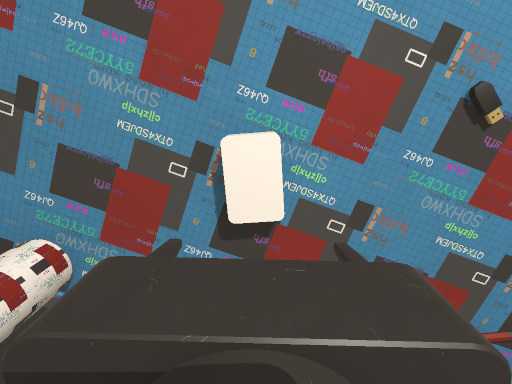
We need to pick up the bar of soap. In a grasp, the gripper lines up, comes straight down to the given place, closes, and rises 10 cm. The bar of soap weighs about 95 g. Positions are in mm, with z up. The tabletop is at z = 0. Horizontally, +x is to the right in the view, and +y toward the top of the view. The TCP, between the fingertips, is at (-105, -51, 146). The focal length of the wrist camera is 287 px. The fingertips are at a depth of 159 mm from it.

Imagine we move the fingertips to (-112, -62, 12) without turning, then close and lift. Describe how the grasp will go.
It's held firmly, and lifts cleanly.

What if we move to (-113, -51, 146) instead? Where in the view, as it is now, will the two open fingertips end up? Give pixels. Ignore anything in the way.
(168, 243) and (319, 246)
